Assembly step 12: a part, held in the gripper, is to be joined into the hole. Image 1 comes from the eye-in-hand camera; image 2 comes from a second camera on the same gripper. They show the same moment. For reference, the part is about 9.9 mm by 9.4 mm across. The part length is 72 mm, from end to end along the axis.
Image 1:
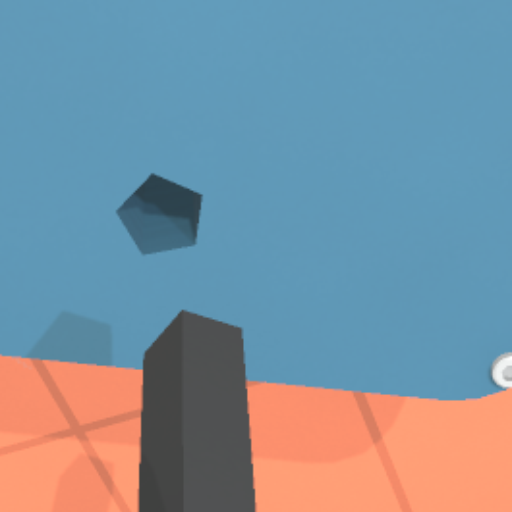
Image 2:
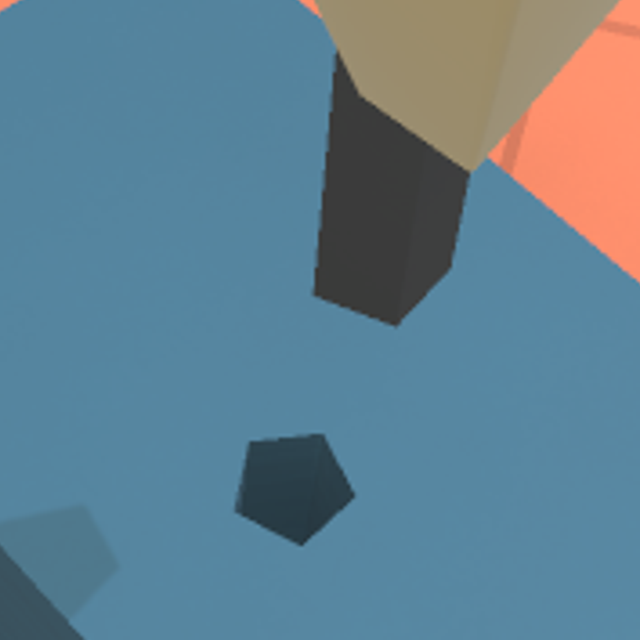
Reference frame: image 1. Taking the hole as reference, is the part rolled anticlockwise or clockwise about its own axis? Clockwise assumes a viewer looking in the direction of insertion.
anticlockwise
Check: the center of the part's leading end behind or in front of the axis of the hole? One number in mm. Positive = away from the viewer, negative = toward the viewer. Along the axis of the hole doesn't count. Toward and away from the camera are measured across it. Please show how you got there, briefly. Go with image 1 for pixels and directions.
Image 1: tip at (197,354), hole at (161,216)
Image 2: tip at (376,262), hole at (292,485)
Let g be the gap along the axis, d the offset away from image 1's camera, and s the offset to the right in image 1
s ≈ 3.5 mm
In image 1 it looks 13.4 mm out along the axis: 0.38 g + 0.93 d - 0.02 s = 13.4
In image 2 it looks 15.4 mm out along the axis: 0.44 g - 0.78 d - 0.45 s = 15.4
Solving: g = 37.3 mm, d = -0.7 mm
Answer: -0.7
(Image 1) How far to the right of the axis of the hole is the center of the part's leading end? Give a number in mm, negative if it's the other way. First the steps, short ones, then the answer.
Tip at (197,354), hole at (161,216)
Gap along the axis ≈ 37.3 mm
Pushed straight in, it lands at (190,210)
Its miss has a component of 29.4 px to the right
Scale that way ≈ 8.42 px/mm
Offset = 29.4 / 8.42 = 3.5 mm
Answer: +3.5
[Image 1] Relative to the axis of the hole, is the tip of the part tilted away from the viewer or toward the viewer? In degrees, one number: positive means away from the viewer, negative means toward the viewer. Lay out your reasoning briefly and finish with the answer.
If it were straight, the part would be seen about 27° from end-on
It's seen about 30° from end-on
Its tail end leans 30 - 27 = 3° away from the viewer, so its tip points toward the viewer
Answer: -3
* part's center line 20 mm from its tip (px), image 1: (199,470)
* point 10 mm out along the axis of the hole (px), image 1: (161,249)
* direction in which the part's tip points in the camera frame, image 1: [0.03, -0.54, 0.84]
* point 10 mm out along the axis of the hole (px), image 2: (301,429)
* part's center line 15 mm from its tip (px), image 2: (394,137)
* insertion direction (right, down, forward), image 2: [-0.14, 0.68, 0.72]
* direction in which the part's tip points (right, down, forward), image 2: [-0.11, 0.66, 0.74]
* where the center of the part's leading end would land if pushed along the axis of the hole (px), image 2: (329,503)
